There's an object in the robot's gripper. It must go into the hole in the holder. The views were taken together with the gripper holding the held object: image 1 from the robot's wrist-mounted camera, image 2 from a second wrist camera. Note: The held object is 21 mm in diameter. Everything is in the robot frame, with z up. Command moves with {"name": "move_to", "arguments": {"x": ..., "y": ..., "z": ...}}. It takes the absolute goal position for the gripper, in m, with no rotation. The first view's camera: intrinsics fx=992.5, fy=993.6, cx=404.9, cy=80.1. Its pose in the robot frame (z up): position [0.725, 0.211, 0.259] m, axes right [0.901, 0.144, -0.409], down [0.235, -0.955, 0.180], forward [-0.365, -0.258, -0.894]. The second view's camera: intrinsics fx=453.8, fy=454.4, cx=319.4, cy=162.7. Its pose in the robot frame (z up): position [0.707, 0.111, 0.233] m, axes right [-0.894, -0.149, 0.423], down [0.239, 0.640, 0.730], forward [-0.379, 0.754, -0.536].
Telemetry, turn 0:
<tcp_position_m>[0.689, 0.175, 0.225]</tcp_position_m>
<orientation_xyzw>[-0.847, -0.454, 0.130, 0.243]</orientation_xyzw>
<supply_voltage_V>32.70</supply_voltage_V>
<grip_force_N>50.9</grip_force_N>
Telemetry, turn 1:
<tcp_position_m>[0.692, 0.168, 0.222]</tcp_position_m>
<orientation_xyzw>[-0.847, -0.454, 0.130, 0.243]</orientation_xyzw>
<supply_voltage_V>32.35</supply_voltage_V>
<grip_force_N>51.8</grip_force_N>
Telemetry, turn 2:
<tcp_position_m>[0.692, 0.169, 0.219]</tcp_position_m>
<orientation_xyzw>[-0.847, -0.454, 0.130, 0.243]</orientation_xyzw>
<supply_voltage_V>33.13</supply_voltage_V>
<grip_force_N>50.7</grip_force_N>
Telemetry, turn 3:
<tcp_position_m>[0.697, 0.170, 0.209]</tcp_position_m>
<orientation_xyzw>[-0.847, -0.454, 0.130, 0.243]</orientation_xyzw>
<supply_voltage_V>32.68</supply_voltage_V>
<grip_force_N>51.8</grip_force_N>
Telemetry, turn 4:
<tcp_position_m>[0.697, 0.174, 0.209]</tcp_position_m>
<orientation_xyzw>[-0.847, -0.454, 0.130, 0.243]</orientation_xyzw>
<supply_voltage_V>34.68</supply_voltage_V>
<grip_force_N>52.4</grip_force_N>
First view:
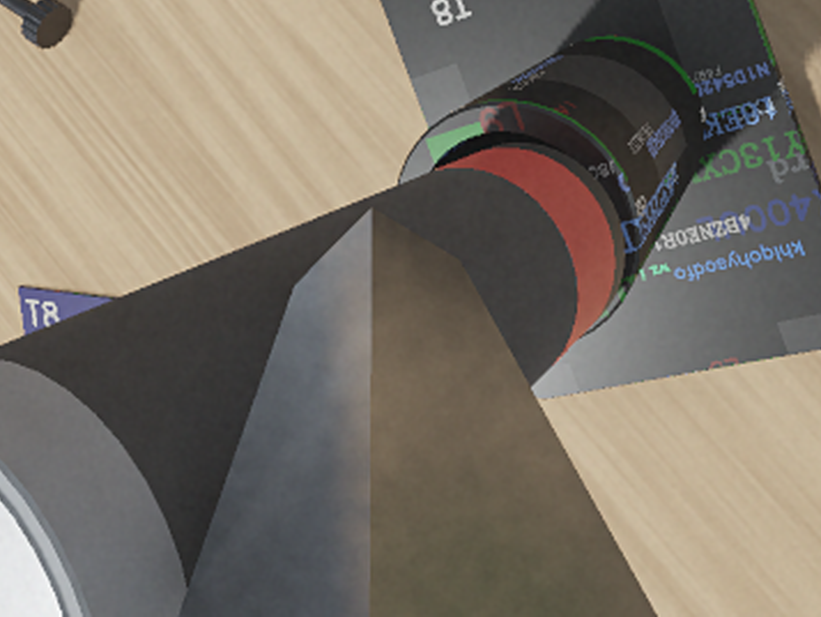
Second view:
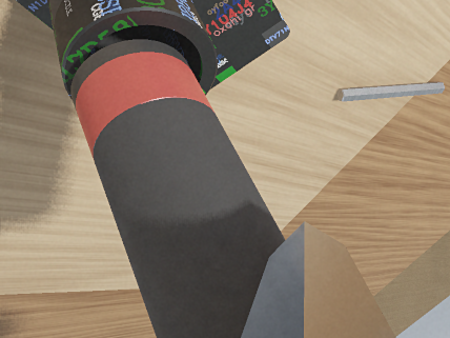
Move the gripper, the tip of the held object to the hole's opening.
{"name": "move_to", "arguments": {"x": 0.694, "y": 0.174, "z": 0.207}}
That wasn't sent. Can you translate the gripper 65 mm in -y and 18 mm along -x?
{"name": "move_to", "arguments": {"x": 0.679, "y": 0.109, "z": 0.209}}
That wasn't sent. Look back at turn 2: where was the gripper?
[0.692, 0.169, 0.219]
